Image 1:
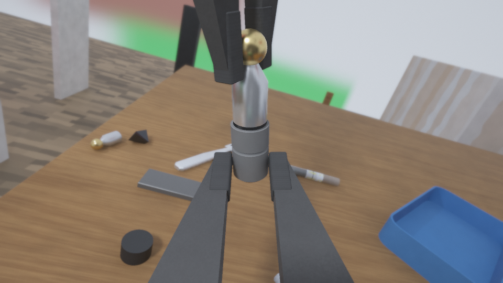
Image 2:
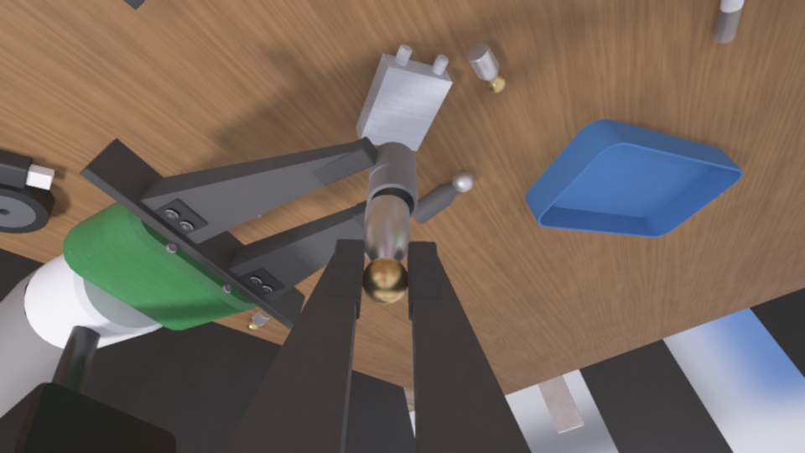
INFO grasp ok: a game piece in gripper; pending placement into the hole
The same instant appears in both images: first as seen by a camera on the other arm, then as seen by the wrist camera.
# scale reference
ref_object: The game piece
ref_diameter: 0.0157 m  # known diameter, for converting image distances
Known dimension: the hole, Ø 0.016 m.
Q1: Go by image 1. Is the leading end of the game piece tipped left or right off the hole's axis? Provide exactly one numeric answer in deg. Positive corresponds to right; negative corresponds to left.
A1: -1
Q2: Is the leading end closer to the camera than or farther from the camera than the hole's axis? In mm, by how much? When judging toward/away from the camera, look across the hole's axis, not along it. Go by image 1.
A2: closer, 2.0 mm
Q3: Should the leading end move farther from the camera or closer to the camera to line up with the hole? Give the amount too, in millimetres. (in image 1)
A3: farther, 2.0 mm
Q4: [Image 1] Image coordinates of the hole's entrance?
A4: (249, 122)
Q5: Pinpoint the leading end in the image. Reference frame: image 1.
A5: (249, 120)
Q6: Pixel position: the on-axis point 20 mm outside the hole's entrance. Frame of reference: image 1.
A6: (249, 81)
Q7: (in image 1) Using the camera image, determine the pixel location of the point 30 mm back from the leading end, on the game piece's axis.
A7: (249, 53)
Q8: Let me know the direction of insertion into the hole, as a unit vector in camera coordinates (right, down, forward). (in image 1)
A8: [0.01, 0.86, 0.52]
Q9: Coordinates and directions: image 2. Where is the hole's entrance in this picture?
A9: (392, 205)
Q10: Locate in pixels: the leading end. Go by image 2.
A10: (387, 211)
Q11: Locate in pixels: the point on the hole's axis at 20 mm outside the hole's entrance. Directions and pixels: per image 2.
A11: (391, 243)
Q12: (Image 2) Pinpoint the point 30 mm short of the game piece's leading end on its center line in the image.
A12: (385, 274)
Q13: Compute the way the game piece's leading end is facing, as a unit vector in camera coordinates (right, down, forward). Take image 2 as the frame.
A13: [-0.01, -0.67, 0.74]
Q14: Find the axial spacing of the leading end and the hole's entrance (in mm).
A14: 2.2 mm
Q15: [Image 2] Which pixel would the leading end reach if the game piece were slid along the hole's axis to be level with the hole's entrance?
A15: (387, 207)
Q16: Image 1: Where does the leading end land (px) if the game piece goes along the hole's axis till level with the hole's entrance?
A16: (249, 124)
